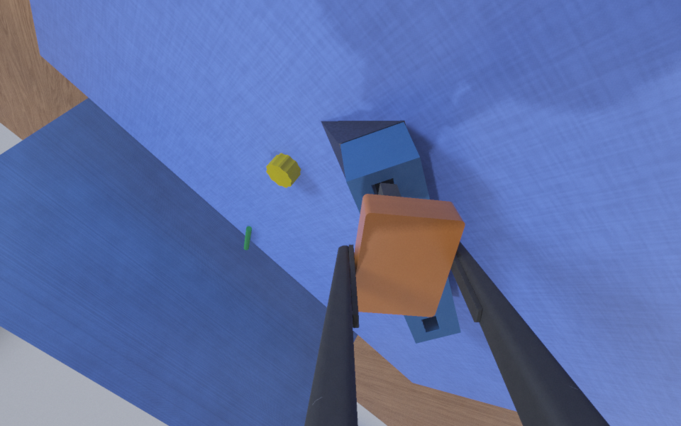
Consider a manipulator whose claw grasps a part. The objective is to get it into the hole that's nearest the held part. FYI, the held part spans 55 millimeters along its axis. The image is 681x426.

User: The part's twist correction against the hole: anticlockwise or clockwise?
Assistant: The twist correction is anticlockwise.
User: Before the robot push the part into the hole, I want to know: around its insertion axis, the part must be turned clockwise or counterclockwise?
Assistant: Counterclockwise
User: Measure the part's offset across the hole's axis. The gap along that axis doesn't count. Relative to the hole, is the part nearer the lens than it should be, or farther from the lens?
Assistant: Nearer
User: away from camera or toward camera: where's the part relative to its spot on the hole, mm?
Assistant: toward camera, 2.3 mm
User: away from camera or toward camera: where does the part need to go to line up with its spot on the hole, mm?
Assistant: away from camera, 2.3 mm
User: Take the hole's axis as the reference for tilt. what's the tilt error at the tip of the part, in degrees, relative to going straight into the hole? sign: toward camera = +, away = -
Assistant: -12°
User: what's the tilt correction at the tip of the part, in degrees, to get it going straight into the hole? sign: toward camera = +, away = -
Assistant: +12°
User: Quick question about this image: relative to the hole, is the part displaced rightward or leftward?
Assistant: It's displaced leftward.
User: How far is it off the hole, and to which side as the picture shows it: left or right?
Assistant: 1.4 mm to the left
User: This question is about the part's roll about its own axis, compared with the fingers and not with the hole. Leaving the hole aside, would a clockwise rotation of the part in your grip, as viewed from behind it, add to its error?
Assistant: Yes
